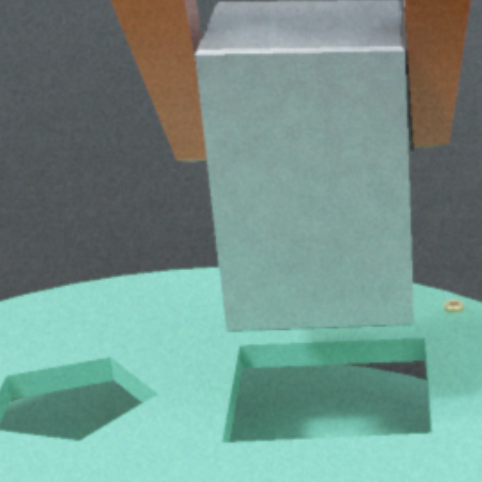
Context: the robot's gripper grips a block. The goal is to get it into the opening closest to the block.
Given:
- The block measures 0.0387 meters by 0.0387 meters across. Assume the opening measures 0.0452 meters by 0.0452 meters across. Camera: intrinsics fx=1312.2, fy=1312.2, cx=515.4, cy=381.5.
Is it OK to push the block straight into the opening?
Yes. It's lined up and straight, so slide it straight in.
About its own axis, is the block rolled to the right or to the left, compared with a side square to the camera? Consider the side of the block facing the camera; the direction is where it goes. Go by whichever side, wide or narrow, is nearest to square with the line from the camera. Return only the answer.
Left
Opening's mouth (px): (330, 386)
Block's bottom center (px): (323, 290)
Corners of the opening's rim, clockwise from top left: (239, 345), (424, 337), (432, 433), (221, 442)
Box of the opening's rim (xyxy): [221, 337, 432, 442]
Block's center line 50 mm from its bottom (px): (307, 66)
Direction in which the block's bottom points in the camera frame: [-0.01, 0.87, 0.49]
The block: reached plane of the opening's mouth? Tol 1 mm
No
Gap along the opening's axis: 25.1 mm
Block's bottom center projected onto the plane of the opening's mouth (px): (330, 389)
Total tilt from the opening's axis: 0°
